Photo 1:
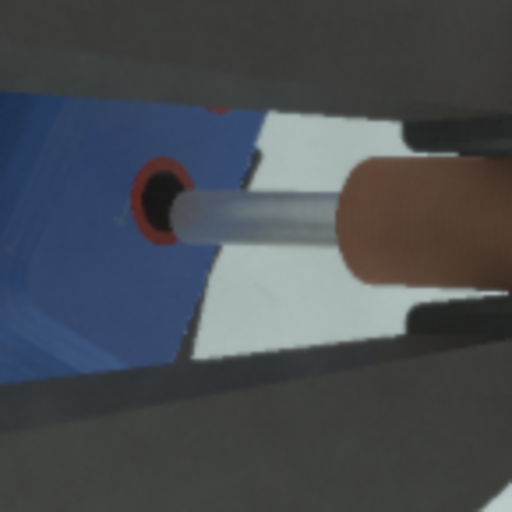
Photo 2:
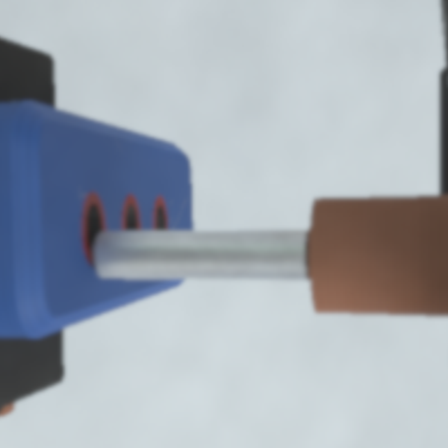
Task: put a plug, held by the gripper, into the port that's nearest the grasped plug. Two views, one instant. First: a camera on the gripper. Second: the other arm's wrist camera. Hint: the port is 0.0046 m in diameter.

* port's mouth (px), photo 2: x=93, y=229
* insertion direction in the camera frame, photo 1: [-0.88, 0.03, 0.48]
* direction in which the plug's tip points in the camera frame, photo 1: [-0.88, -0.01, 0.48]
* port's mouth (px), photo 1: x=164, y=201
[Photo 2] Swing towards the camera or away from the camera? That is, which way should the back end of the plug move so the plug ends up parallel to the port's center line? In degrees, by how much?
2° away
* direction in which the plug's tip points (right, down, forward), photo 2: [-0.91, 0.01, 0.42]
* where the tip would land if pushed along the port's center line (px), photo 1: x=181, y=216
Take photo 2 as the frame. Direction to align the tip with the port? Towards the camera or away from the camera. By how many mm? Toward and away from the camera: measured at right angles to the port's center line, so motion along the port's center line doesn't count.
0.0 mm
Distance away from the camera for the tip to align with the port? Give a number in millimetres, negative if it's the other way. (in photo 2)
0.0
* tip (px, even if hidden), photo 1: x=184, y=216
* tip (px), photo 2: x=96, y=254
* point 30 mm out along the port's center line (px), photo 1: x=508, y=188
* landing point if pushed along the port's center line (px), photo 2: x=94, y=254
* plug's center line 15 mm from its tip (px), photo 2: x=276, y=255
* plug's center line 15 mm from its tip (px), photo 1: x=341, y=220
